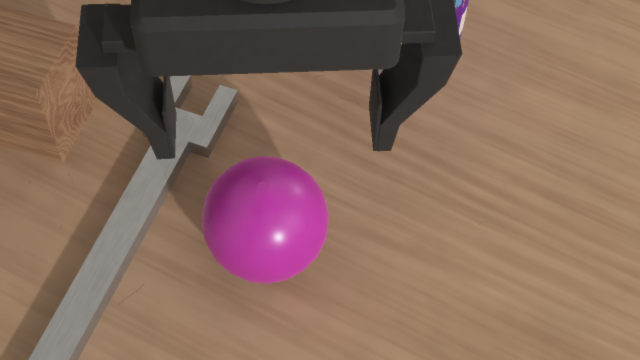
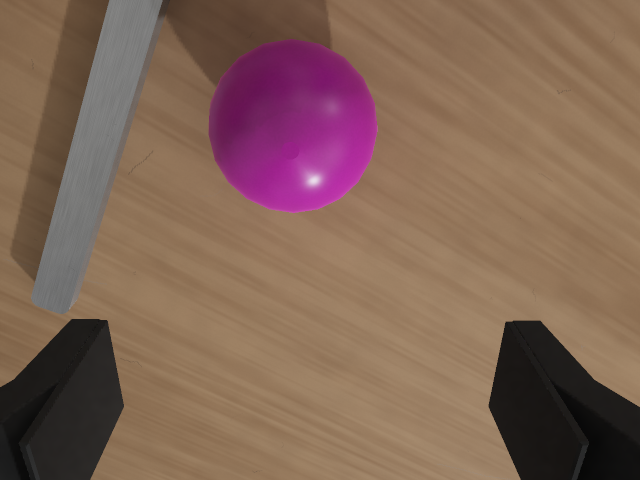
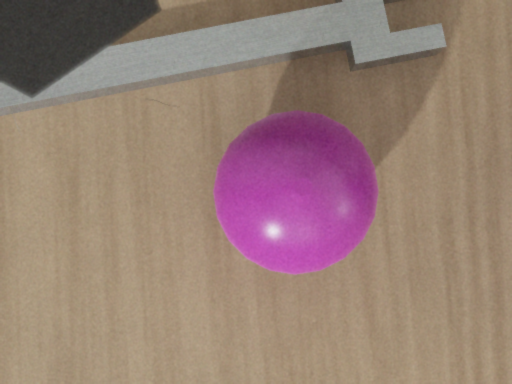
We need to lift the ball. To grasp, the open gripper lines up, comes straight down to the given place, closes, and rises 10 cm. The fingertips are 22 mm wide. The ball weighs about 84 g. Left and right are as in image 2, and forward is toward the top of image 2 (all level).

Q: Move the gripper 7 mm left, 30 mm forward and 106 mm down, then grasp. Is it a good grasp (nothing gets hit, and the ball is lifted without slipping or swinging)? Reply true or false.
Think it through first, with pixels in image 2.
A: Open fingertips: [183, 114] and [394, 116]
Their height above the table: 39 mm
Way in: clear.
The fingers overlap it by 26 mm from their tips.
Width at the pads: 62 mm
Once gripped, the pads press on it about 10° from head-on.
Weight: about 84 g
Center of mass: [293, 128], 7 mm horizontally from the middle of where it's gripped
The pads can hold that.
Answer: true
